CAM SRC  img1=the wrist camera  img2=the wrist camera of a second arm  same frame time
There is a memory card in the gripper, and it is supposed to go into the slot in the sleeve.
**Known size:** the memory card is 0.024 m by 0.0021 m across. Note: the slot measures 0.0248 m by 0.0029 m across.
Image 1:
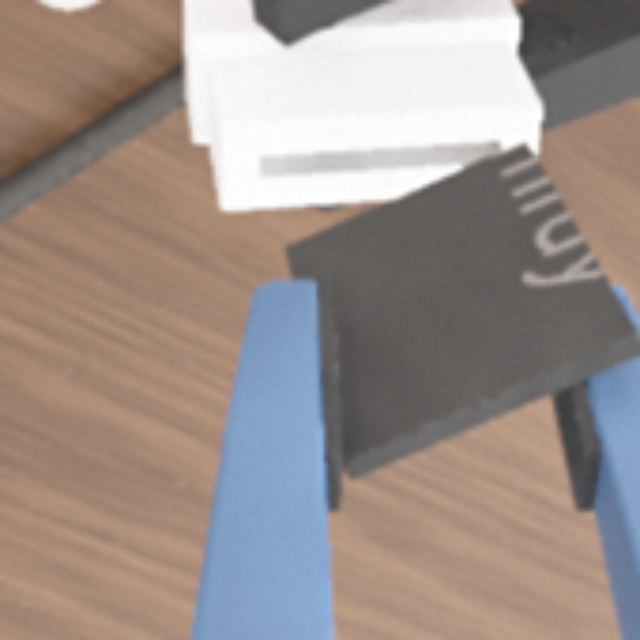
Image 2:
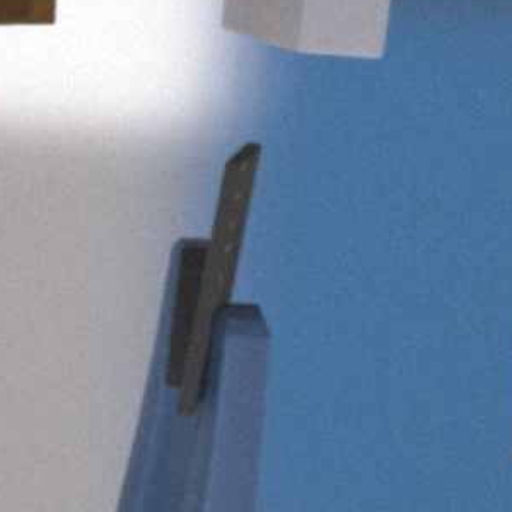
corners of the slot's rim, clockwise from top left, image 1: [257, 155], [503, 139], [501, 163], [257, 179]
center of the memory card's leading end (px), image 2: [245, 151]
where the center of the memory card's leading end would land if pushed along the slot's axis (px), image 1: [379, 120]
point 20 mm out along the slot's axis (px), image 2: [275, 197]
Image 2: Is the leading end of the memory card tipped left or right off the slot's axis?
right
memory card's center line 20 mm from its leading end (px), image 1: [457, 320]
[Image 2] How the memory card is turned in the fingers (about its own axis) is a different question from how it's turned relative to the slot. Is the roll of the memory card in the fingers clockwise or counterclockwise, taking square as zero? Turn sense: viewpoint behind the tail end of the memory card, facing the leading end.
counterclockwise
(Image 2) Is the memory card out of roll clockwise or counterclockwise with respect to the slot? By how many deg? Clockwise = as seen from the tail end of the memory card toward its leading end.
counterclockwise, 23 degrees
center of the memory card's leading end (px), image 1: [407, 201]
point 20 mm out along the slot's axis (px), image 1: [420, 278]
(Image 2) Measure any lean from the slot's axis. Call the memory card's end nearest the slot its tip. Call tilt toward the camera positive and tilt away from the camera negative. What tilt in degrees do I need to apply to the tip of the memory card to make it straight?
+2°
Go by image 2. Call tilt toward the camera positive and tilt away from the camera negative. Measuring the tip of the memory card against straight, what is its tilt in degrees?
-2°
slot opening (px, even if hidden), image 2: [293, 42]
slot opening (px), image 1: [380, 159]
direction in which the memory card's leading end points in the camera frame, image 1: [-0.12, -0.45, 0.88]
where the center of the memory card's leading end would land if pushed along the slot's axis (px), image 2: [258, 39]
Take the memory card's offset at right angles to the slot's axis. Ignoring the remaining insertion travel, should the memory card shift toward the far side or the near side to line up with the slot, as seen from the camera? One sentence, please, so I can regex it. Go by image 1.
It should shift toward the far side.
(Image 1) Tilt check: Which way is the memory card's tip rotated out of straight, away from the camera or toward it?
The tip is rotated 5° away from the camera.
